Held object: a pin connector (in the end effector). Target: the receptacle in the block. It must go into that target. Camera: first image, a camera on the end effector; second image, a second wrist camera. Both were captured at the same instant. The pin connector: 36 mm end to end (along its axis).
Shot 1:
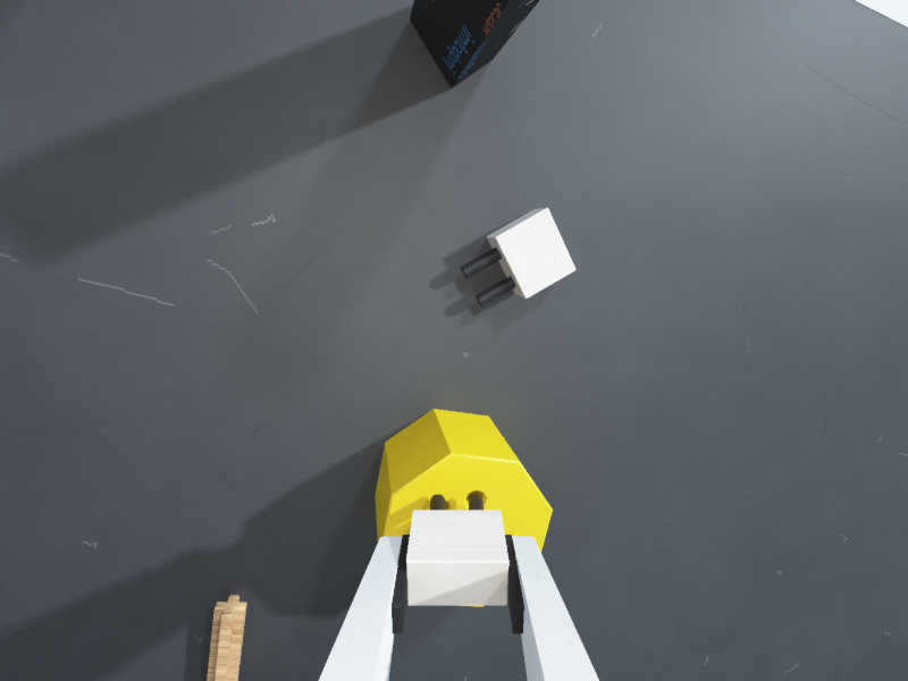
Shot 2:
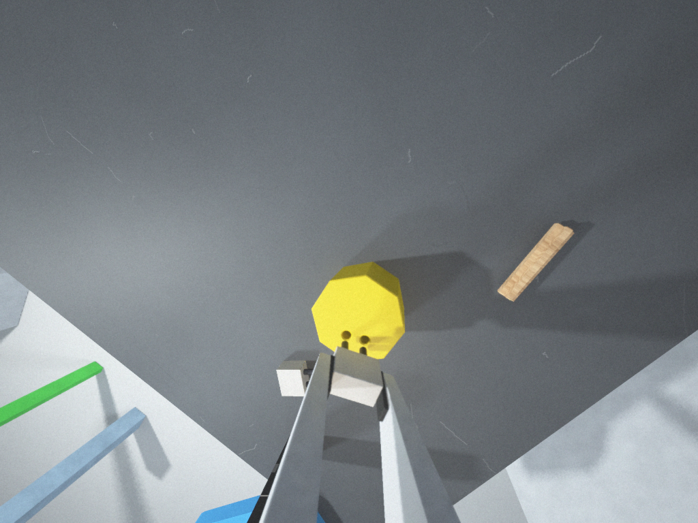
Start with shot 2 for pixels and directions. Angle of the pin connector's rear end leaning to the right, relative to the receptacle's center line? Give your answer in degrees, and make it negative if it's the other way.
11

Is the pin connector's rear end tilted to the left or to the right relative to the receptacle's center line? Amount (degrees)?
right, 11°

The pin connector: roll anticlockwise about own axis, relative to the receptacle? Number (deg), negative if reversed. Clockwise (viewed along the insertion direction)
-10

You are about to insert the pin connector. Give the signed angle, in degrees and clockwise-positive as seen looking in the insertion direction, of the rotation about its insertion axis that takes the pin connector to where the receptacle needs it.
-10°

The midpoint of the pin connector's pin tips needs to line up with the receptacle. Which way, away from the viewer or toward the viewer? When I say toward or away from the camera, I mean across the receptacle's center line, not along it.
toward

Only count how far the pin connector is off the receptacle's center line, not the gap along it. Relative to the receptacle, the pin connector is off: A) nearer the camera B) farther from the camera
B
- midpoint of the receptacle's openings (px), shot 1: (457, 505)
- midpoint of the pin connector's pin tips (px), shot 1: (456, 500)
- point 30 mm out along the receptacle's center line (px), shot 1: (479, 566)
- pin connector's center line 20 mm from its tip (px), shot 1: (457, 541)
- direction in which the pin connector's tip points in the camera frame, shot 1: [0.00, -0.25, 0.97]
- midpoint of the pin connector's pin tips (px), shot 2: (354, 346)
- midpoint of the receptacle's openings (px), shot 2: (355, 337)
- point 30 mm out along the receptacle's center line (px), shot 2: (345, 366)
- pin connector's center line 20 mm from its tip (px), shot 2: (354, 367)
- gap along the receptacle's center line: 4 mm
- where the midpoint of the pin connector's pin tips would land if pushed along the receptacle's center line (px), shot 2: (355, 343)
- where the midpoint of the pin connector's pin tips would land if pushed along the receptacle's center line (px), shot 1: (454, 494)
